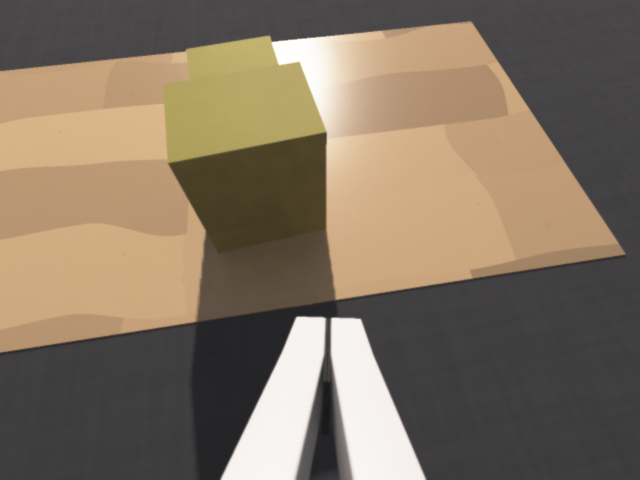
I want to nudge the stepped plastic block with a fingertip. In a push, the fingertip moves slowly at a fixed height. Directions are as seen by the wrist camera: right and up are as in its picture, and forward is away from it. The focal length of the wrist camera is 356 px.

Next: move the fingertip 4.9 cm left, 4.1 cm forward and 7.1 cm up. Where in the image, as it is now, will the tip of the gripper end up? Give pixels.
(206, 142)

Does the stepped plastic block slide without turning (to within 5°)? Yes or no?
No

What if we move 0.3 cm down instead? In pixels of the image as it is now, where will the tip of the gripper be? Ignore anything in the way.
(327, 350)

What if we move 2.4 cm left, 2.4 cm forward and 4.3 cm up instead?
(261, 204)

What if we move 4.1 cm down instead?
(327, 479)

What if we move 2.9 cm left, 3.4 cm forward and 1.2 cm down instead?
(252, 347)

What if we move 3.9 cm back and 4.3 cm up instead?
(332, 171)

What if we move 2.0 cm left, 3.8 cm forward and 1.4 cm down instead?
(275, 349)

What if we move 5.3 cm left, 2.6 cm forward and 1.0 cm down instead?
(184, 348)
